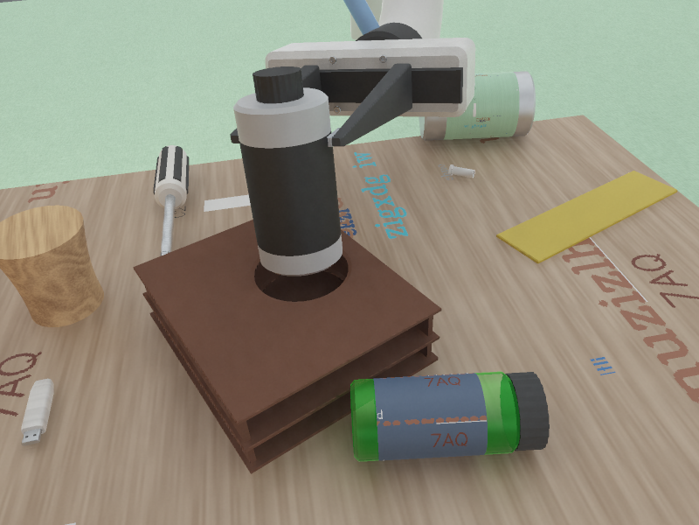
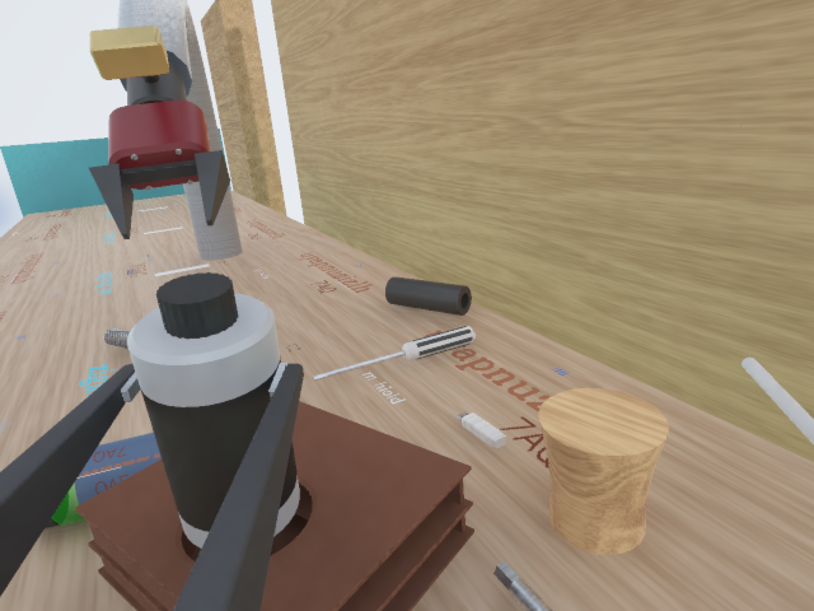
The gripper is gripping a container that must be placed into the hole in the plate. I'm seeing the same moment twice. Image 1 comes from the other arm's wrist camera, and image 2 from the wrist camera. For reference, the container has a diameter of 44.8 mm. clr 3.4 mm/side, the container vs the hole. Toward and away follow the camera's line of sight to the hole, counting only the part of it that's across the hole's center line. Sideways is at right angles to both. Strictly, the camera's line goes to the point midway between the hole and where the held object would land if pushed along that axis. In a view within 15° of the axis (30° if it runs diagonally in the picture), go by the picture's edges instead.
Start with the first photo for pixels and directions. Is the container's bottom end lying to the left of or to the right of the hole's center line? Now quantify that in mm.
1 mm right

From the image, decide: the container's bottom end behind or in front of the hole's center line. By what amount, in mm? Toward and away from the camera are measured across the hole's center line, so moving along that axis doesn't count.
2 mm behind

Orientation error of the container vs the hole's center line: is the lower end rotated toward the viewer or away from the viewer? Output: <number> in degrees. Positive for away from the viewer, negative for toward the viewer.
-9

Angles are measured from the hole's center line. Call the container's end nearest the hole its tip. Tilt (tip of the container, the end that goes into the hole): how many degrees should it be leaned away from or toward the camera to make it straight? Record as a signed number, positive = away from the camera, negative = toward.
9°

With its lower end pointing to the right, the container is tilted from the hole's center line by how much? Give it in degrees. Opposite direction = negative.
0

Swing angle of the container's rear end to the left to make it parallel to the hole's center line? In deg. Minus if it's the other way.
0

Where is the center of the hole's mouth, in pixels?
(301, 268)

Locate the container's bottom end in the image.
(302, 257)

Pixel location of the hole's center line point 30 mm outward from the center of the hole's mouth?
(295, 223)

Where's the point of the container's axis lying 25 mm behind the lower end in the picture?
(296, 215)

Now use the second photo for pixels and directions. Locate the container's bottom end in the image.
(243, 506)

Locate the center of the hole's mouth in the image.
(248, 514)

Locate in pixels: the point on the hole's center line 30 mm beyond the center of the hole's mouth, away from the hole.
(234, 453)

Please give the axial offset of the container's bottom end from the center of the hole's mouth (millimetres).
6

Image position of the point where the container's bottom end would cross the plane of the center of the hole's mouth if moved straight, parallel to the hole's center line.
(246, 519)

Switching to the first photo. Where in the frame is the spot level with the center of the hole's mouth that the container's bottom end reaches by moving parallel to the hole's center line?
(303, 266)

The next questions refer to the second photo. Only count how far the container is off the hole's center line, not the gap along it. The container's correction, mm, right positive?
1 mm

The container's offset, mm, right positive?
-1 mm
